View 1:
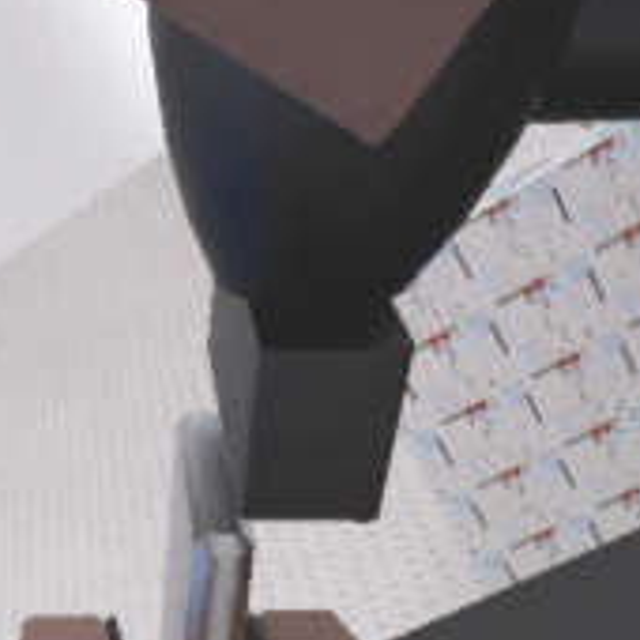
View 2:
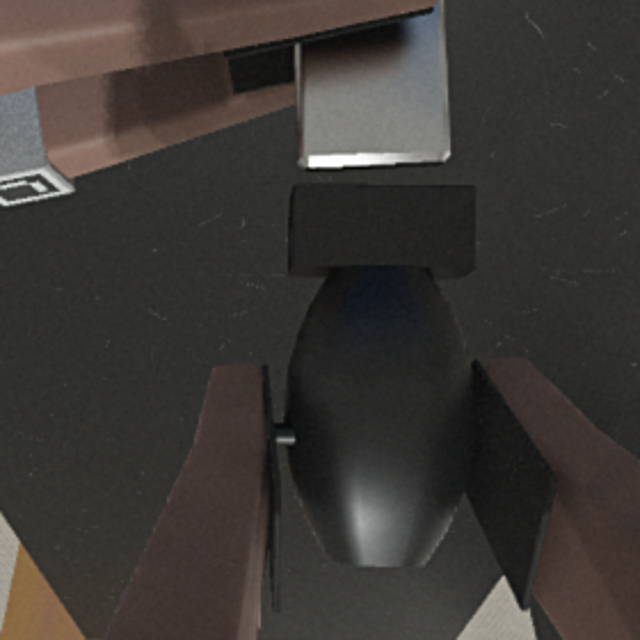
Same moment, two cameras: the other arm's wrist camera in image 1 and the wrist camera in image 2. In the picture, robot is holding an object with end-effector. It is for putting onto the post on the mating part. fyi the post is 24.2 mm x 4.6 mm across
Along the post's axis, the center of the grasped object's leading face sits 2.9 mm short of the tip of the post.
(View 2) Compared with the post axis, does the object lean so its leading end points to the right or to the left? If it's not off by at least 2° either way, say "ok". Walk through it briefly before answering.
Leading end at x=378, y=193
50 mm back along its center line: x=374, y=492
If it were straight, that would be at x=390, y=493
The difference has a component of 15.7 px to the left
At about 6.28 px/mm, that's 15.7 / 6.28 = 2.5 mm
Its tail end leans asin(2.5 / 50) = 3° that way, so its leading end points to the right
So: Right
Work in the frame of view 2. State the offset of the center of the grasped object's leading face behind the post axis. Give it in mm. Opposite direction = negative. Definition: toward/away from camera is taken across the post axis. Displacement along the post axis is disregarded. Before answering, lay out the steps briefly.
View 2: leading end at x=378, y=193, post at x=373, y=166
View 1: leading end at x=282, y=425, post at x=213, y=466
Let g be the gap along the axis, d the offset away from view 2's camera, and s the offset to the right in view 2
s ≈ 0.7 mm
In view 2 it looks 4.5 mm out along the axis: 0.95 g + 0.31 d = 4.5
In view 1 it looks 5.1 mm across the axis (right is positive): 0.95 d - 0.33 s = 5.1
Solving: g = 2.9 mm, d = 5.6 mm
So: 5.6
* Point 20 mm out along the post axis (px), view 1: x=238, y=221
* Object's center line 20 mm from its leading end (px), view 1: x=318, y=176
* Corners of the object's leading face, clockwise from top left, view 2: x=292, y=183, x=478, y=184, x=458, y=202, x=288, y=201
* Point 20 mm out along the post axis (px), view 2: x=378, y=289
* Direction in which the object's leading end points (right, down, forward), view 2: [0.03, -1.00, 0.05]
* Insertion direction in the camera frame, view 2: [-0.02, -1.00, 0.05]
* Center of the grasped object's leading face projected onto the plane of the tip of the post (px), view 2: x=378, y=176
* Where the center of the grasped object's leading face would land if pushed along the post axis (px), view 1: x=277, y=456
